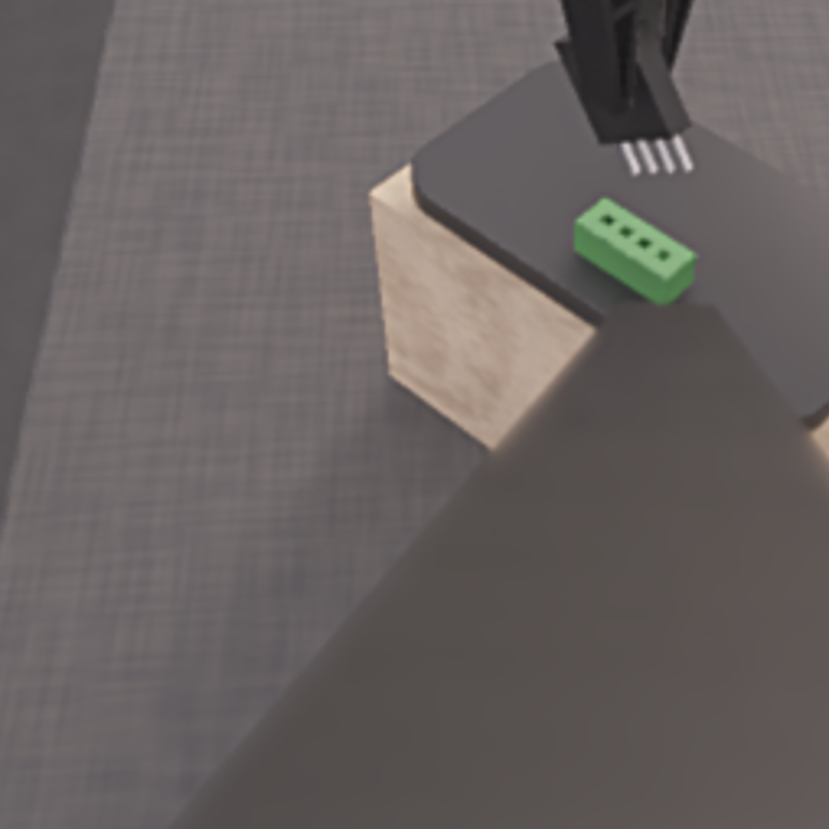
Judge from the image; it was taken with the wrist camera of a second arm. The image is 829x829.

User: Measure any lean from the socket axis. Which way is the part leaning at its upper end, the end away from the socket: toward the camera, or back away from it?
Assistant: Back away from it

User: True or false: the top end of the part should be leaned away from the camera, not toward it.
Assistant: False

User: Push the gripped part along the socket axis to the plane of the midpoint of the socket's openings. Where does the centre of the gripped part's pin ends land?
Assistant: (652, 248)

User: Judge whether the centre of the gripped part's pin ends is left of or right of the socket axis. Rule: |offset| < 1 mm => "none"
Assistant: right

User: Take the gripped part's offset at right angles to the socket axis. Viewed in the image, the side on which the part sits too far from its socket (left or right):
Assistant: Right

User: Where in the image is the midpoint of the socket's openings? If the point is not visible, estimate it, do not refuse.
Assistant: (635, 237)

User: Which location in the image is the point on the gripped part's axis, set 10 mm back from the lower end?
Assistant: (641, 126)

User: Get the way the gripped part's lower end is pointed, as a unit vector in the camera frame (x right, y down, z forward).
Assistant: [0.39, 0.82, 0.42]

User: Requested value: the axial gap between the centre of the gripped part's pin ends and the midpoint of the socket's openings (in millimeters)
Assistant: 22

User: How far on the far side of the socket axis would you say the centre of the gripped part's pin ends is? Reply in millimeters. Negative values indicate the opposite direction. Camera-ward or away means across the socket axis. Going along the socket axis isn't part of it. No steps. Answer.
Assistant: -3

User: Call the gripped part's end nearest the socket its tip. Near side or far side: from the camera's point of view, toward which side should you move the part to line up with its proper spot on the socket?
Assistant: Far side

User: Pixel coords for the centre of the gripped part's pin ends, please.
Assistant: (660, 171)

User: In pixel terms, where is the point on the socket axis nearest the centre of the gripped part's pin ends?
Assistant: (641, 159)

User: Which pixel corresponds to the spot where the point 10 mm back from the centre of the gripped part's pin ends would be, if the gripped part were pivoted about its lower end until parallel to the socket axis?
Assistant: (664, 133)

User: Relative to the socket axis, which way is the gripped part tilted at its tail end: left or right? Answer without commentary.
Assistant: left

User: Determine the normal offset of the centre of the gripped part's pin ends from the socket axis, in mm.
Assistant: 5
